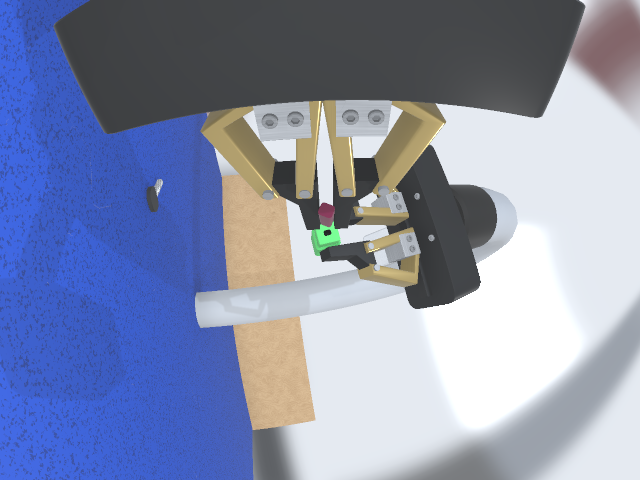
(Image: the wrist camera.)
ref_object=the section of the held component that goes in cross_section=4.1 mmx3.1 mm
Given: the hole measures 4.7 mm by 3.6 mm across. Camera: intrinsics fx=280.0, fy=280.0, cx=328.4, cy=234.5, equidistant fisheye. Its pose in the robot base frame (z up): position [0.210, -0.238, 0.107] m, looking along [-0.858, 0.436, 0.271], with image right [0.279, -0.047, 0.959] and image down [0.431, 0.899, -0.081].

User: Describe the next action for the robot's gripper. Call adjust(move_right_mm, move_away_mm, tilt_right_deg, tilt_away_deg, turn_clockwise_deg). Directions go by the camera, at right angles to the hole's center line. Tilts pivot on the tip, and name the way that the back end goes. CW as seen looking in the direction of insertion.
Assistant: adjust(1.7, 1.1, 3, 7, -36)
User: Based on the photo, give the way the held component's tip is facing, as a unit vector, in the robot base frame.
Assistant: [-0.79, 0.56, 0.26]
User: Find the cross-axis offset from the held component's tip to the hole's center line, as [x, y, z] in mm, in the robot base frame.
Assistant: [0.1, -0.4, 2.0]
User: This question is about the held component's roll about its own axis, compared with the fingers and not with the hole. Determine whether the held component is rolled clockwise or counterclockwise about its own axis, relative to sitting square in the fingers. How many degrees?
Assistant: Can't tell exactly from this view: probably between 28 degrees clockwise and 8 degrees counterclockwise. I'd look again from closer, or from another side.
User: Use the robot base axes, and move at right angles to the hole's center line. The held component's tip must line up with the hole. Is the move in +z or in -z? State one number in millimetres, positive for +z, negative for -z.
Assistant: +2.0
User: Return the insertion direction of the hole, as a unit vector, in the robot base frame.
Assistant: [-0.75, 0.64, 0.16]
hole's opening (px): (327, 232)
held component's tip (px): (327, 223)
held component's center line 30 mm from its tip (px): (326, 211)
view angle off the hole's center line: 15 degrees
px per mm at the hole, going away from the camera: 1.6
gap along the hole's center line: 21.0 mm
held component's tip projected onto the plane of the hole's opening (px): (324, 233)
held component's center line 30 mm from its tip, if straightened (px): (332, 204)
